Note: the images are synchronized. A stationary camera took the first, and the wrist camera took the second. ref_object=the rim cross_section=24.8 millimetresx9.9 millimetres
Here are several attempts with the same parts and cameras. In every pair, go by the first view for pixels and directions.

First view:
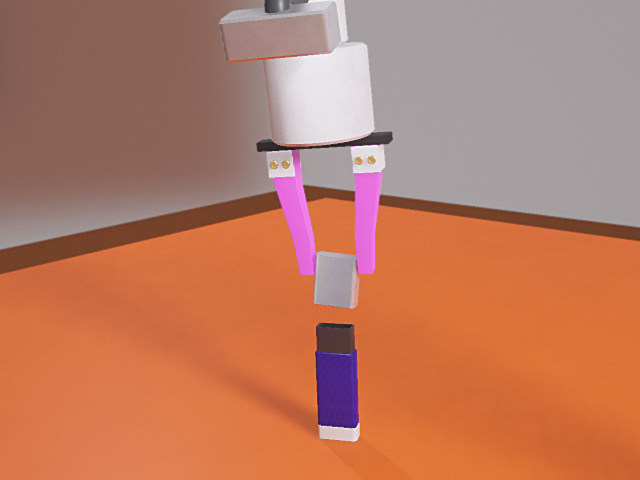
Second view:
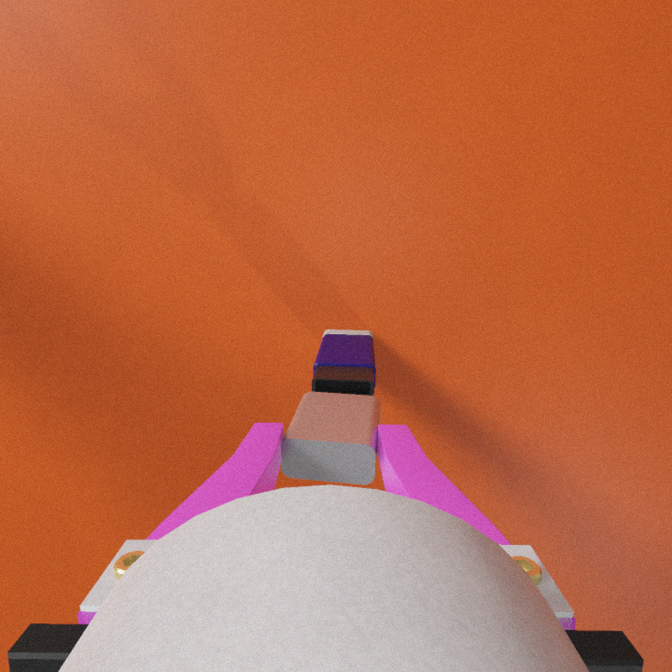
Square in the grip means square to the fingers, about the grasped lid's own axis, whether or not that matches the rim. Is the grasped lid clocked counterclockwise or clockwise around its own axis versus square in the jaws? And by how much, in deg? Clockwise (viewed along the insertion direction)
Counterclockwise, 1°
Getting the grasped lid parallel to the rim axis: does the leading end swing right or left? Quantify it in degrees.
Right, 6°
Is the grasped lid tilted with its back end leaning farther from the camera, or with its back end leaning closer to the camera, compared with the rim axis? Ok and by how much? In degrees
Farther, 4°
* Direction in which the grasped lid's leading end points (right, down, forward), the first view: [-0.07, 0.98, 0.17]

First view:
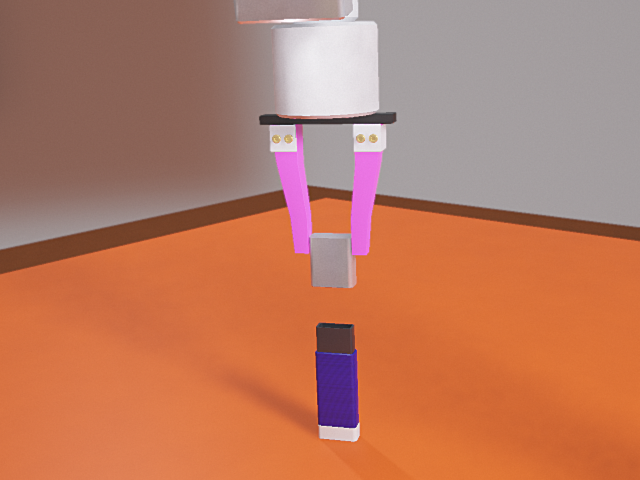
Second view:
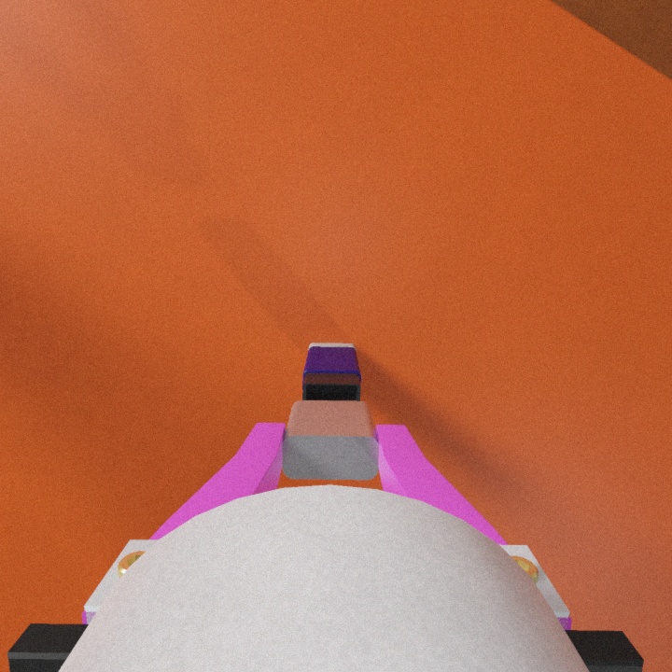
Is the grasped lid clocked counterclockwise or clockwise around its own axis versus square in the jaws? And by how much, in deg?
0°
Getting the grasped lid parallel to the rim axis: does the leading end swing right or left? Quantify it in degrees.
0°
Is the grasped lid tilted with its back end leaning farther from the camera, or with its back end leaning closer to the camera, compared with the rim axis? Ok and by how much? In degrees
0°
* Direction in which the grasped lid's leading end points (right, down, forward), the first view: [0.04, 0.97, 0.23]

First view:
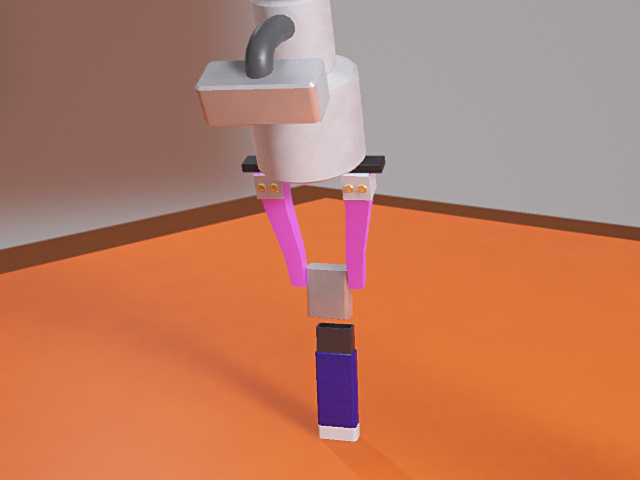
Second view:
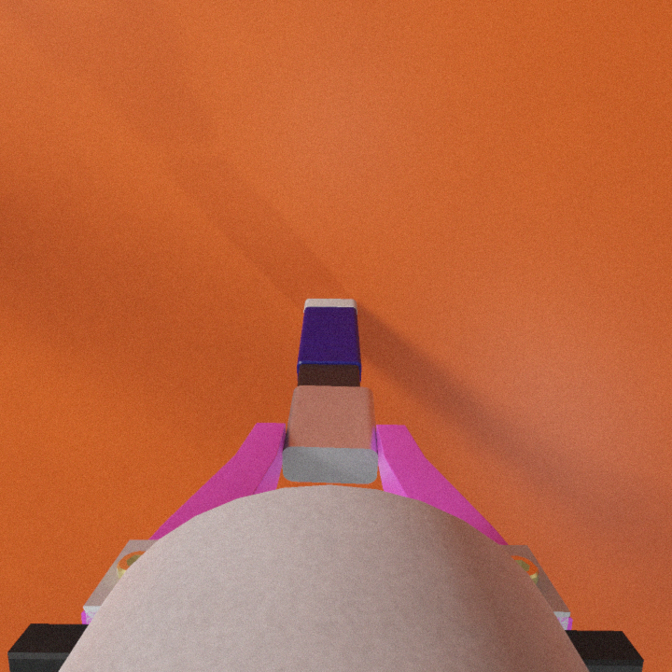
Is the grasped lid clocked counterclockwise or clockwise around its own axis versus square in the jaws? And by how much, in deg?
0°
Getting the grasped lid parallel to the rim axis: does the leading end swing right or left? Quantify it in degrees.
Right, 1°
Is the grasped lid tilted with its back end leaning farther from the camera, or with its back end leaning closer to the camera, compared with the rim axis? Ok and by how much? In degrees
Closer, 2°
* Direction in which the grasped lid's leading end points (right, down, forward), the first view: [0.02, 0.96, 0.26]
